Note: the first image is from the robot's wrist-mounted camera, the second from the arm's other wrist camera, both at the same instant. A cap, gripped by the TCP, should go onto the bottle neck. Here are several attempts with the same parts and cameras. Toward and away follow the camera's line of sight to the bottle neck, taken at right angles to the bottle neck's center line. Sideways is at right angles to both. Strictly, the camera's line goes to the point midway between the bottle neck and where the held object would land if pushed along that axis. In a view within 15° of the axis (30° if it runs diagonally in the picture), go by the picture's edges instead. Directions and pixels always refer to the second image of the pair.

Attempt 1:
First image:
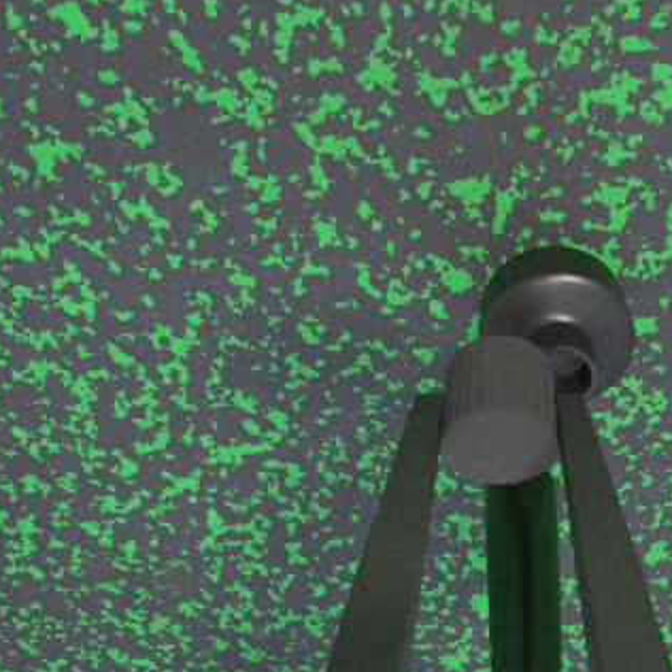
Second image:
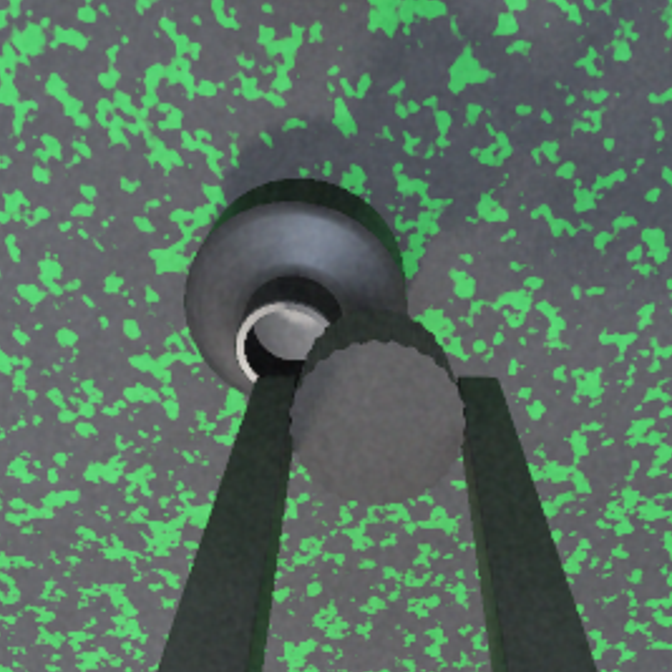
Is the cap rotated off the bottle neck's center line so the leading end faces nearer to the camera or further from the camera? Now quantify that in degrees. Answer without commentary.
Further, 11 degrees
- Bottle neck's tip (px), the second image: x=287, y=350
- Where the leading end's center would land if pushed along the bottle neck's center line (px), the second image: x=376, y=371

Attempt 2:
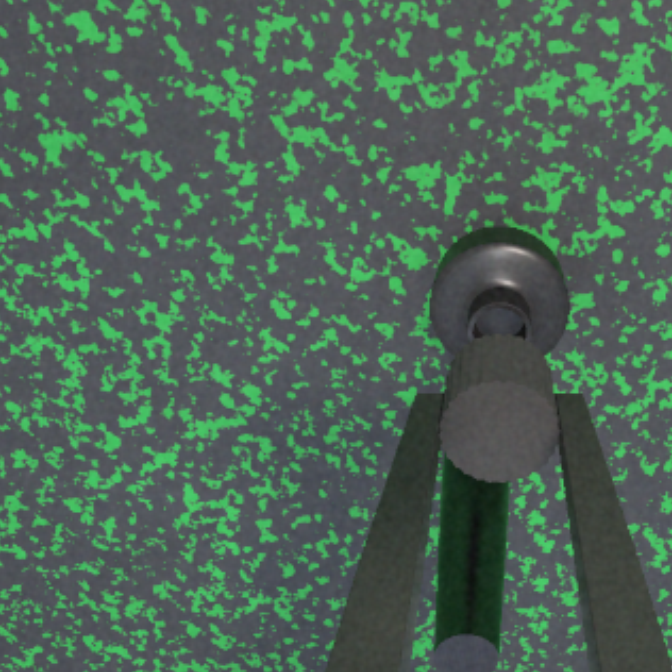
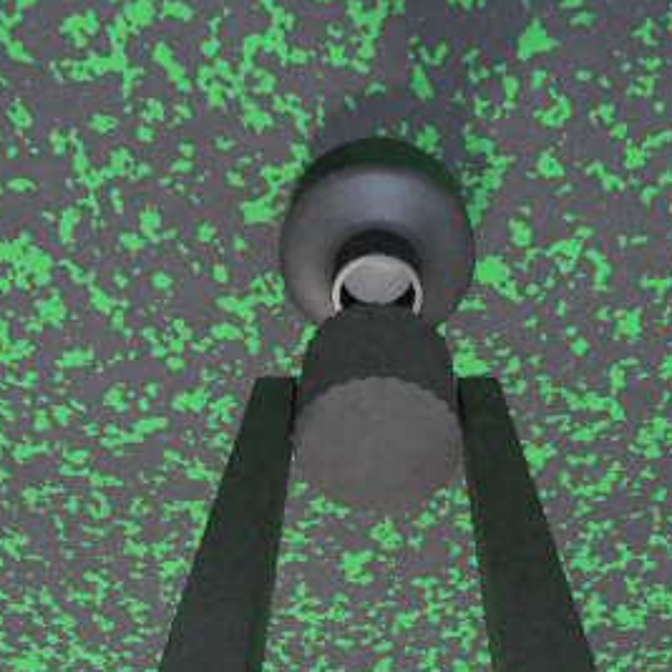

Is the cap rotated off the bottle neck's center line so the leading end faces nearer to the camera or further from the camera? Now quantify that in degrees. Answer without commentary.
0 degrees
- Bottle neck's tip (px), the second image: x=377, y=296
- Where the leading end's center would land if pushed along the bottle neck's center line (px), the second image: x=377, y=296

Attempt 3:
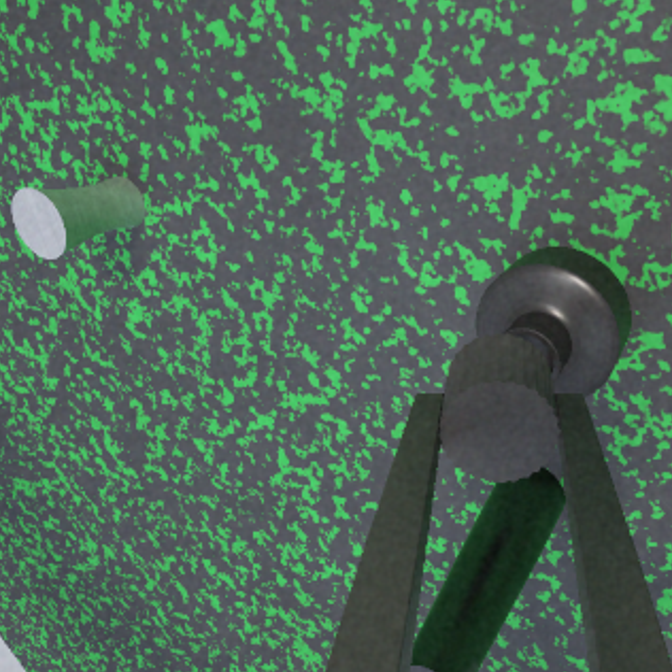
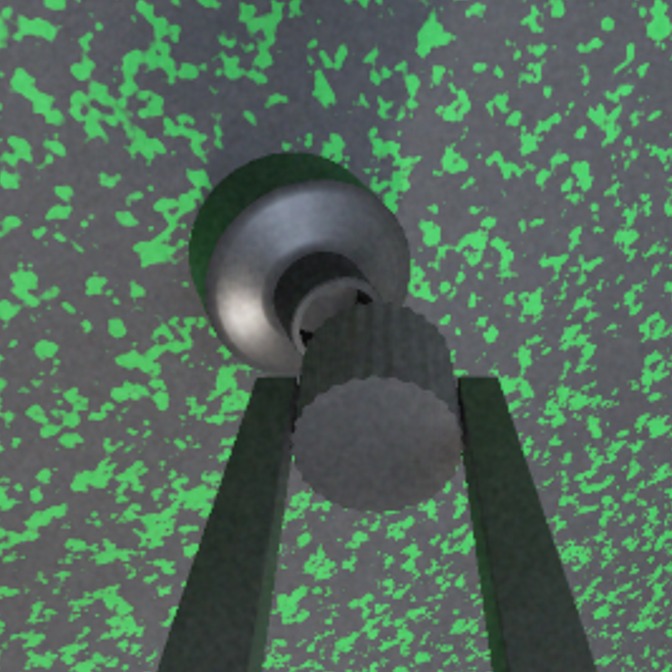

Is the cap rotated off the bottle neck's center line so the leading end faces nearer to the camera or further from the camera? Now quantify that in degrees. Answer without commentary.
Further, 11 degrees
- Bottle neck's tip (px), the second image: x=339, y=324
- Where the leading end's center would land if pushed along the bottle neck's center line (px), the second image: x=349, y=329

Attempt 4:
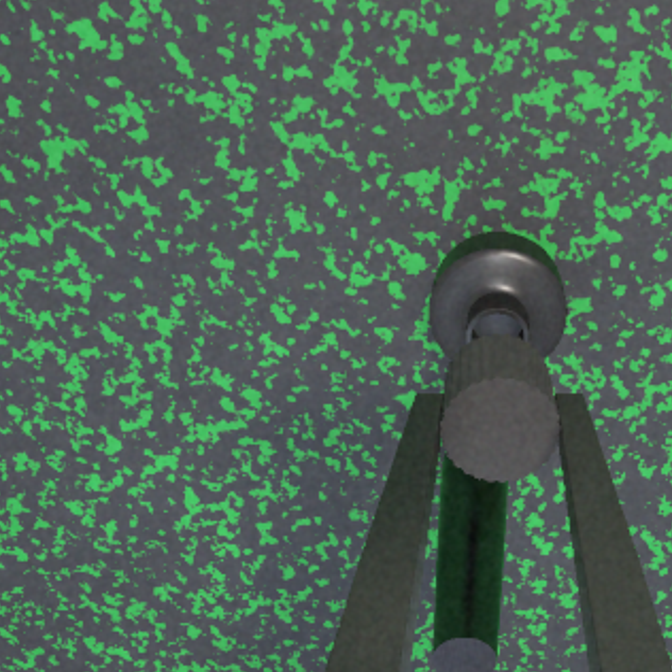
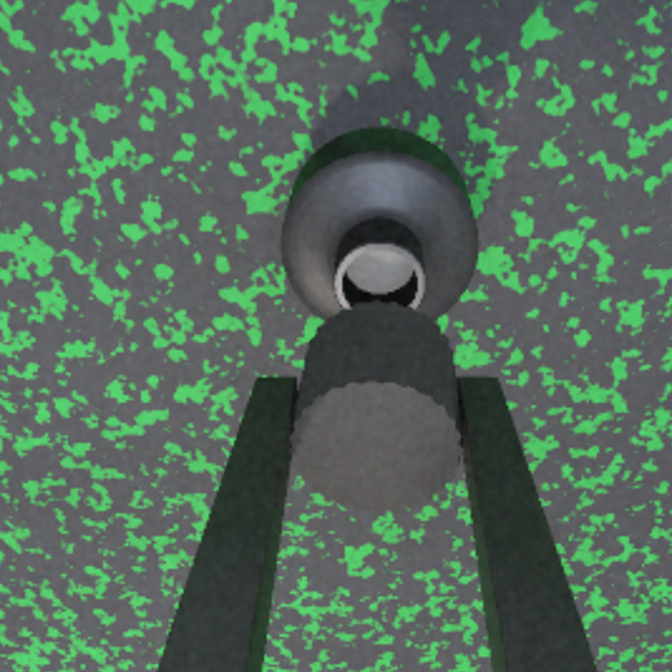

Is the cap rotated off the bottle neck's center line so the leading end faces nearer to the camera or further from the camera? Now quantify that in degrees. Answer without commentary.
Nearer, 2 degrees
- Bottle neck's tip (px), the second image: x=379, y=285
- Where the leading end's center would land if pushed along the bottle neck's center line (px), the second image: x=379, y=293
